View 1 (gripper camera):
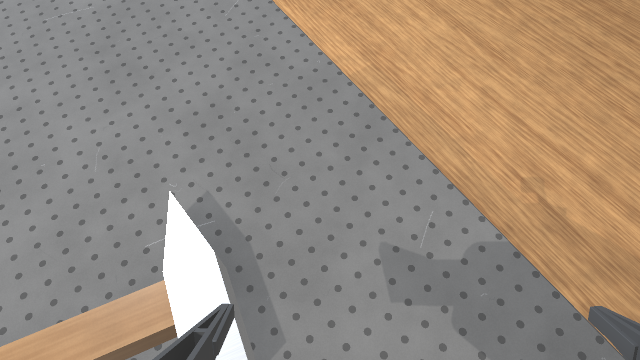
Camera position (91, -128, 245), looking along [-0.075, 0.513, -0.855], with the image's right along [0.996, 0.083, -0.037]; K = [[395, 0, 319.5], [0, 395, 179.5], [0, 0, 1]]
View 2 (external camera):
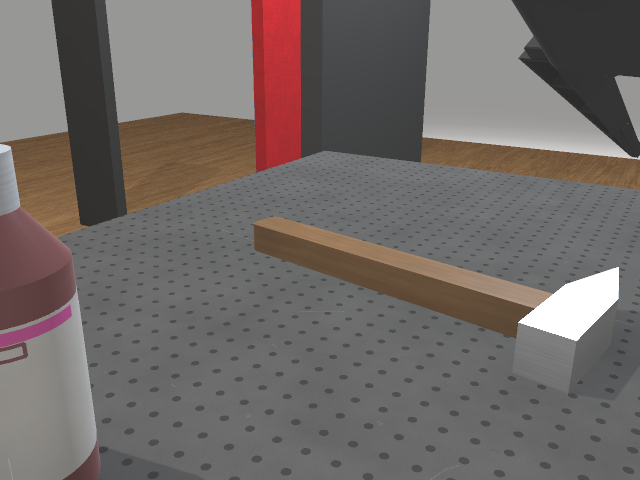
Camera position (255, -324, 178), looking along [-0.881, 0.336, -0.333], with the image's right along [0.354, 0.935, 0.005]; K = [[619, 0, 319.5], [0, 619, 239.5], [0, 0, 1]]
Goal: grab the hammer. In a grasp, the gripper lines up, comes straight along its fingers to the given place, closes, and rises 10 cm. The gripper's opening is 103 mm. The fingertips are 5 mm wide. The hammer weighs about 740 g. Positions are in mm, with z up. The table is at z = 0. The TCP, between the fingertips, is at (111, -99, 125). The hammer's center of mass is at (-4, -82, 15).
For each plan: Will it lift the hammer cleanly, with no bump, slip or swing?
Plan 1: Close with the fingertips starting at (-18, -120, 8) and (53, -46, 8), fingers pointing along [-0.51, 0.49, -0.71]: Yes.
